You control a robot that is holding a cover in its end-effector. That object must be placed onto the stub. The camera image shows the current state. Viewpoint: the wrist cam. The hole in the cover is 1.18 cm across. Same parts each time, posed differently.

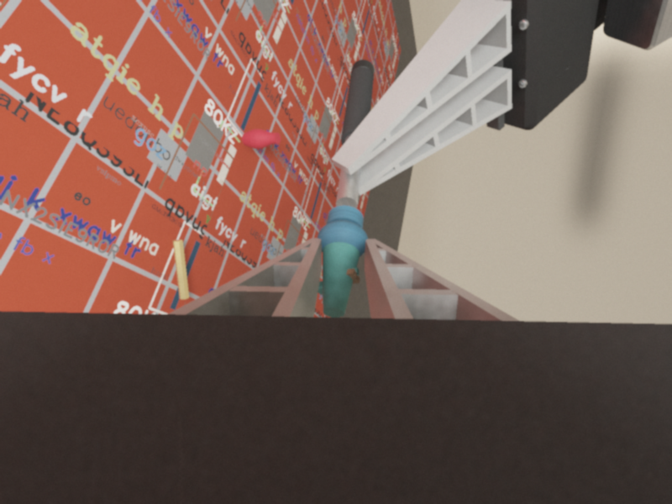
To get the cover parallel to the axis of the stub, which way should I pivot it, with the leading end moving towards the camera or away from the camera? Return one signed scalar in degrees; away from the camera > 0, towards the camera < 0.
0
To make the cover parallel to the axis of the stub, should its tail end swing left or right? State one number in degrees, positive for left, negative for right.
0
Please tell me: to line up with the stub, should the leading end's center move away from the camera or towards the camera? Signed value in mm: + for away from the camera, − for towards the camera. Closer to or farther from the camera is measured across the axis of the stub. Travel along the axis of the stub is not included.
0.1
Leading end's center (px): (345, 217)
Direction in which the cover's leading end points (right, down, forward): [0.11, -0.81, 0.58]

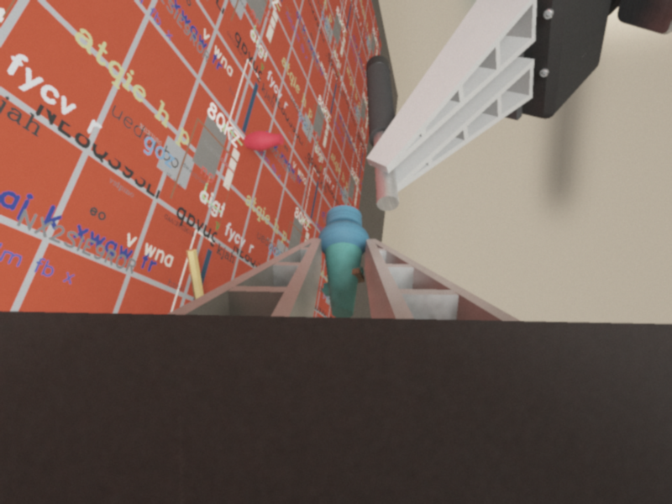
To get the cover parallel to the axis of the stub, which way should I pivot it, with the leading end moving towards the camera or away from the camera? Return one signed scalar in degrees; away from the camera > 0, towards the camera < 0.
0
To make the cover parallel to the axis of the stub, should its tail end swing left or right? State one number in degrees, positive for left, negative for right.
0
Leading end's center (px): (343, 217)
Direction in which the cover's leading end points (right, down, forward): [0.02, -0.81, 0.58]

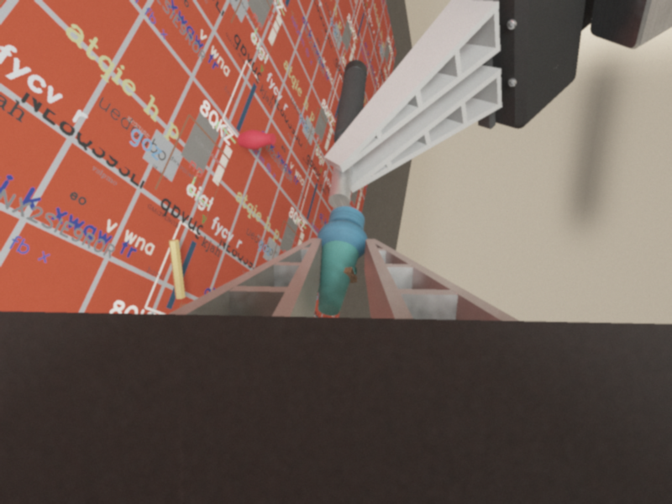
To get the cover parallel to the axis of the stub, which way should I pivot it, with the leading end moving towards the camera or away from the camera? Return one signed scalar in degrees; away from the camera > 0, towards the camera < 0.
-2
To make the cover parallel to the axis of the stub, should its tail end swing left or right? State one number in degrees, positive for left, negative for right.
-4
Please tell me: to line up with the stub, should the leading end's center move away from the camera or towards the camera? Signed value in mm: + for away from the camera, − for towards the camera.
0.5
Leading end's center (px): (347, 218)
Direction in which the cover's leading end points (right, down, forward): [0.16, -0.77, 0.62]

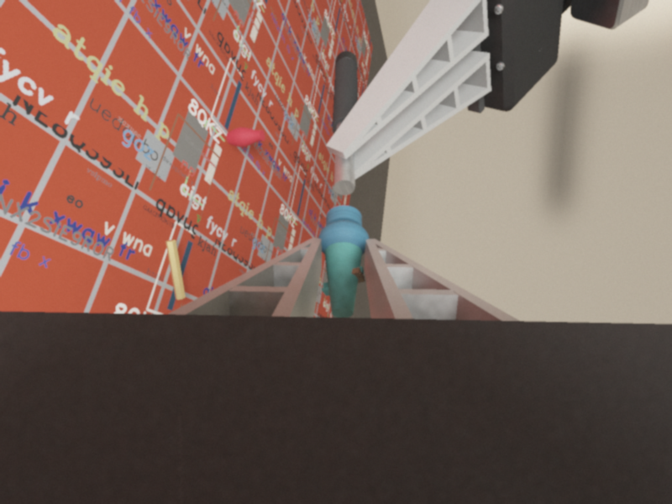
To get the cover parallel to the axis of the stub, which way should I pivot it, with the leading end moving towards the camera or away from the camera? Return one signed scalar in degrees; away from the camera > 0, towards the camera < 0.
0
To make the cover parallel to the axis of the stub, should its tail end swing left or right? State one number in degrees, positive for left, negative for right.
0
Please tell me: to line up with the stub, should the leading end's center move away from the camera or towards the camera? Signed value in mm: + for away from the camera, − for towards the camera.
0.0
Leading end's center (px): (343, 217)
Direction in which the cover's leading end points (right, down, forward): [0.02, -0.81, 0.59]

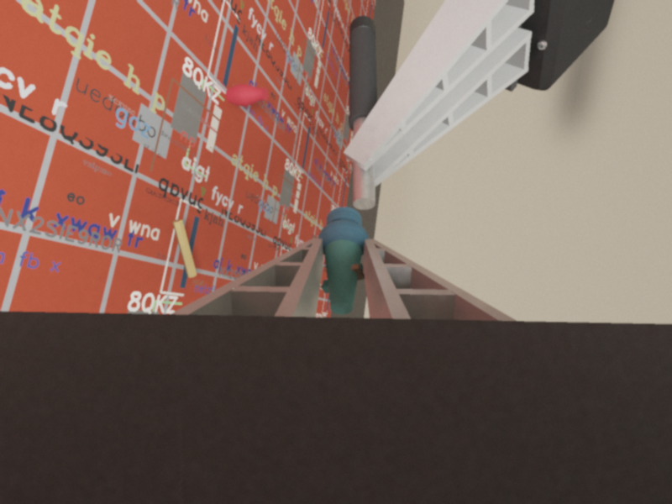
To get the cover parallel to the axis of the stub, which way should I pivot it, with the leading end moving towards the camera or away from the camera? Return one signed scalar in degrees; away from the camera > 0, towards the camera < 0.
-18
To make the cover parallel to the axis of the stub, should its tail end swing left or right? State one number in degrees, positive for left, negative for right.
0
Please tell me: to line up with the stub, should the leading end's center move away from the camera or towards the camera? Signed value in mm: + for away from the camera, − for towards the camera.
-4.6
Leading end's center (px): (344, 219)
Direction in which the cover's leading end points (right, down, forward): [0.03, -0.74, 0.67]
